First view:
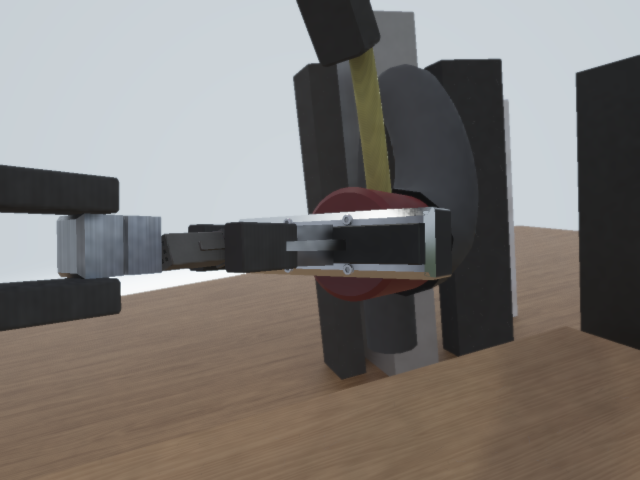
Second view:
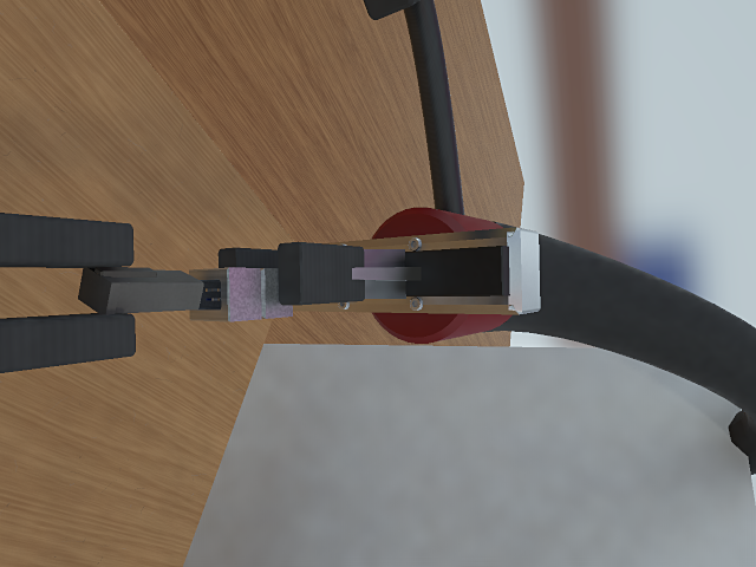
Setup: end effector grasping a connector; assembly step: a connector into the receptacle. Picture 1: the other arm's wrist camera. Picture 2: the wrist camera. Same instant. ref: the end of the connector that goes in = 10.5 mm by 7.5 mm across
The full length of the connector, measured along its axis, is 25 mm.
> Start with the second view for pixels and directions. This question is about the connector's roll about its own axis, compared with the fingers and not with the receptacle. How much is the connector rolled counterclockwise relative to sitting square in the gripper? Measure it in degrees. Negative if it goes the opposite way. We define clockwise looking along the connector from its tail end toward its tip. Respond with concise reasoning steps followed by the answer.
Across its tip, its midline runs from [186, 303] to [192, 276]
Square in the fingers, that would run from [189, 304] to [189, 275]
So it's rolled about 20° clockwise
Answer: -20

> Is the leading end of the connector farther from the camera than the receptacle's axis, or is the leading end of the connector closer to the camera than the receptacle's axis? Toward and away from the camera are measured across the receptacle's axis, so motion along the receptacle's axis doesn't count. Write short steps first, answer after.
The second view: tip at [189, 289], receptacle at [207, 295]
The first view: tip at [162, 252], receptacle at [149, 245]
Let g be the gap along the axis, d the offset away from the second view's camera, and s the offset downward in the second view
s ≈ -1.5 mm
In the second view it looks 4.4 mm out along the axis: 0.81 g + 0.59 d = 4.4
In the first view it looks 2.5 mm across the axis (down is positive): 1.0 d - 0.01 s = 2.5
Solving: g = 3.6 mm, d = 2.5 mm
Answer: farther

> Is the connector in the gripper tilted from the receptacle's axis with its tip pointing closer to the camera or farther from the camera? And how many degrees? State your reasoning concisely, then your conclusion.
If it were straight, the connector would be seen about 55° from end-on
It's seen about 53° from end-on
Its tail end leans 55 - 53 = 2° closer to the camera, so its tip points farther from the camera
Answer: 2° farther

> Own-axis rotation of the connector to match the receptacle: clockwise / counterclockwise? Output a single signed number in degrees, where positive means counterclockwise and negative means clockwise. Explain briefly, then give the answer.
Across its tip, its midline runs from [186, 303] to [192, 276]
Matched to the receptacle, that would run from [189, 304] to [189, 275]
So it's rolled about 20° clockwise
Answer: 20

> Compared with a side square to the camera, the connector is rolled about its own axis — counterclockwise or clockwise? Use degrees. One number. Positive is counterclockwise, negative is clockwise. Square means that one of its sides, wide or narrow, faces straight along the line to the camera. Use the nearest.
-20

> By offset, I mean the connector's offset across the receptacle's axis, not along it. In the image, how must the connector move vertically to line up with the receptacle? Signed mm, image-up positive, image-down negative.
-1.5 mm

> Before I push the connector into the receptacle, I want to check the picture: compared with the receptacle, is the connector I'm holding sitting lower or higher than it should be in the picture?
higher
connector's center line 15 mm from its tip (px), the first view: [201, 249]
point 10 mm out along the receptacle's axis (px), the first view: [176, 244]
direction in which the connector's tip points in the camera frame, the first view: [-0.59, 0.04, -0.80]
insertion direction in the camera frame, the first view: [-0.59, 0.01, -0.81]
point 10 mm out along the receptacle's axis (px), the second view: [173, 296]
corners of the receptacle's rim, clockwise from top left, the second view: [194, 280], [220, 279], [221, 310], [195, 309]
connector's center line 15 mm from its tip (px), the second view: [135, 290]
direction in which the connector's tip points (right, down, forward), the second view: [0.55, 0.00, 0.84]
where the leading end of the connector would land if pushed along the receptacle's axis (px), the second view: [201, 289]
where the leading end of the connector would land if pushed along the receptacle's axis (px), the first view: [152, 253]
